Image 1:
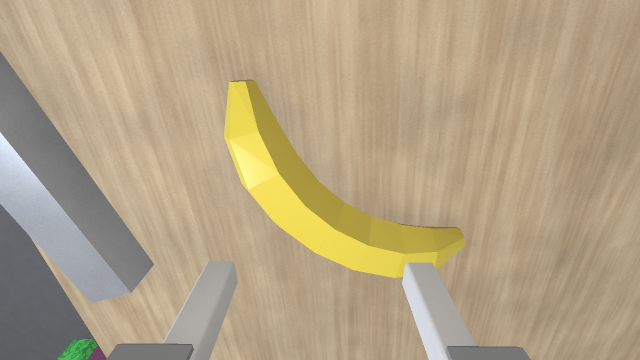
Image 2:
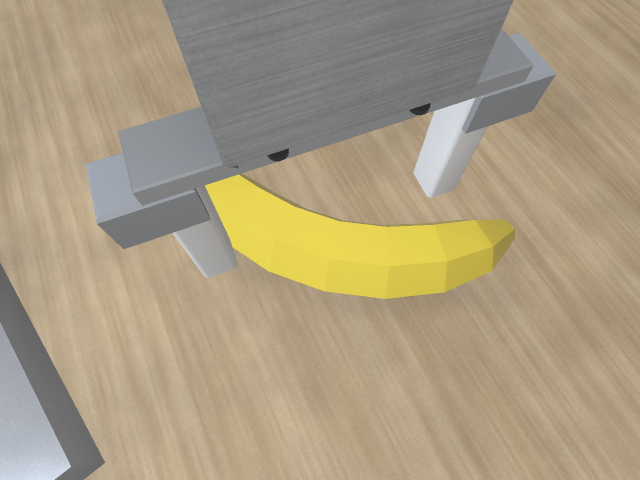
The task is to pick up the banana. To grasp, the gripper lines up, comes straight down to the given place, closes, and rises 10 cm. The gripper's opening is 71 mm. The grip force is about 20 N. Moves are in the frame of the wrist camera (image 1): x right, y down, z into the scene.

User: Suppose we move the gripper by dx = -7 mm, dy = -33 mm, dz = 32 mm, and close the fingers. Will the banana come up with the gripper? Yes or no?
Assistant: Yes
